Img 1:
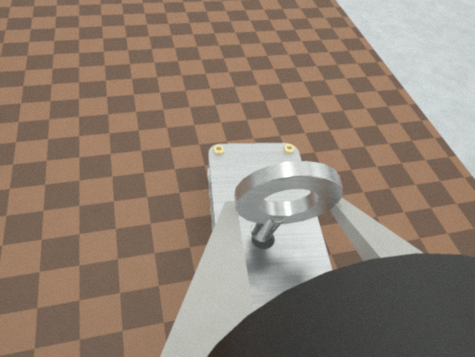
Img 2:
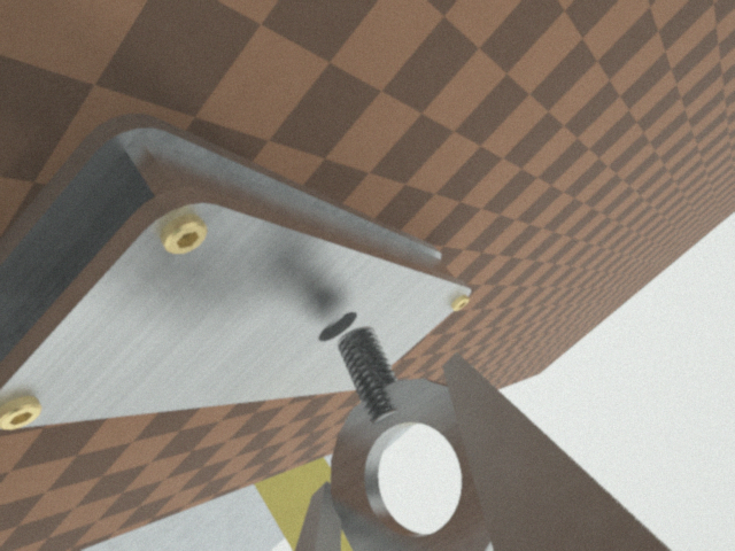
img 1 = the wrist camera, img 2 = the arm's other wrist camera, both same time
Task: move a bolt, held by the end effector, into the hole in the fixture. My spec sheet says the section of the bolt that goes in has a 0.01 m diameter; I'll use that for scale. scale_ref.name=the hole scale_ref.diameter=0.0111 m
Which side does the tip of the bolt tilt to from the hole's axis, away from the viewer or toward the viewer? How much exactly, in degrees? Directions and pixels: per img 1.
away, 6 degrees
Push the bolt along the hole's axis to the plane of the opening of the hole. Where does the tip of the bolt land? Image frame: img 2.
[344, 322]
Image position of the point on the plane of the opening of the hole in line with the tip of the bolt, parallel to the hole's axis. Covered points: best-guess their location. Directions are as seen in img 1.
[259, 237]
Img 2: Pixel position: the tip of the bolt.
[355, 336]
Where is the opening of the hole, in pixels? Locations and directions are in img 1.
[263, 238]
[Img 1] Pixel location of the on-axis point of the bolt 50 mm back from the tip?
[302, 177]
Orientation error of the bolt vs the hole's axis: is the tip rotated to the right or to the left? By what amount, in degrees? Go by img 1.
left, 11 degrees
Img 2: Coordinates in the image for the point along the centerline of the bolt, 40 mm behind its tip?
[426, 499]
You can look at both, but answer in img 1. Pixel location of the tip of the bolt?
[260, 232]
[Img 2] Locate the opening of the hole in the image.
[338, 326]
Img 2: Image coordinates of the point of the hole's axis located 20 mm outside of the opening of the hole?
[386, 394]
